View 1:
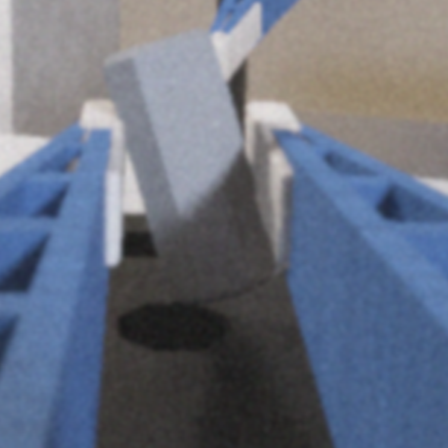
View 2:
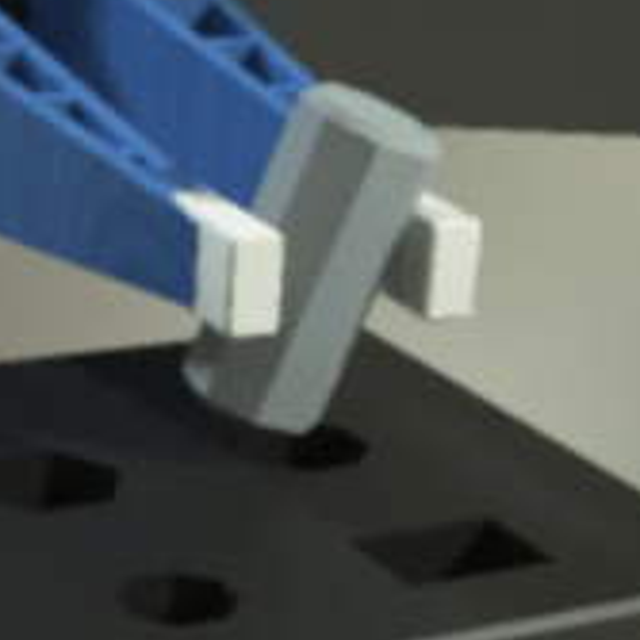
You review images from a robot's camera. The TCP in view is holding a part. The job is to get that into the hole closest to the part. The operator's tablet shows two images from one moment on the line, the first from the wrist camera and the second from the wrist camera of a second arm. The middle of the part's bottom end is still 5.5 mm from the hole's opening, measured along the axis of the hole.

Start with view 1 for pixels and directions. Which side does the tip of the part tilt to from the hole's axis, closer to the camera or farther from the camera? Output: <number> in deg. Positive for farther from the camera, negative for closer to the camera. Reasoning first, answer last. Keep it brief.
If it were straight, the part would be seen about 67° from end-on
It's seen about 76° from end-on
Its rear end leans 76 - 67 = 9° farther from the camera, so its tip points closer to the camera
Final answer: -9
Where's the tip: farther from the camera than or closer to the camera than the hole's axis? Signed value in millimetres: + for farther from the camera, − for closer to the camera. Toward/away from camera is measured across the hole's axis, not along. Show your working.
View 1: tip at [227, 286], hole at [173, 325]
View 2: tip at [246, 404], hole at [299, 444]
Let g be the gap along the axis, d the offset away from view 1's camera, and s the offset to the right in view 1
s ≈ 7.0 mm
In view 1 it looks 5.2 mm out along the axis: 0.91 g + 0.42 d - 0.01 s = 5.2
In view 2 it looks 3.9 mm out along the axis: 0.93 g - 0.32 d - 0.15 s = 3.9
Solving: g = 5.5 mm, d = 0.6 mm
Final answer: 0.6
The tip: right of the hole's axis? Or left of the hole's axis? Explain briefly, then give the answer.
Tip at [227, 286], hole at [173, 325]
Gap along the axis ≈ 5.5 mm
Pushed straight in, it lands at [226, 325]
Its miss has a component of 52.3 px right
Scale that way ≈ 7.47 px/mm
Offset = 52.3 / 7.47 = 7.0 mm
Final answer: right
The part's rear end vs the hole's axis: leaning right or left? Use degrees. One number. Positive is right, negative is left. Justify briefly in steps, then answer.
Tip at [227, 286]
30 mm back along its center line: [162, 70]
If it were straight, that would be at [233, 64]
The difference has a component of 70.8 px left
At about 7.72 px/mm, that's 70.8 / 7.72 = 9.2 mm
Its rear end leans asin(9.2 / 30) = 18° that way, so its tip points right
Final answer: -18
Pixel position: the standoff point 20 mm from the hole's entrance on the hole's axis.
[176, 181]
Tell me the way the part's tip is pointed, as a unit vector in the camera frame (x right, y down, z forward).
[0.29, 0.96, 0.03]
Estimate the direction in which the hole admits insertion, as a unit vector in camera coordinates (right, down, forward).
[-0.01, 0.98, 0.20]
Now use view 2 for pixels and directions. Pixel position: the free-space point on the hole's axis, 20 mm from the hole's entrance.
[312, 268]
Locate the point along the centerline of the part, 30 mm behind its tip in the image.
[360, 149]
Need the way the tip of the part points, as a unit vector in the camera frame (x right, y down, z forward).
[-0.39, 0.79, 0.47]
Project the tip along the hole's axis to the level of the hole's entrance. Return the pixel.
[243, 451]
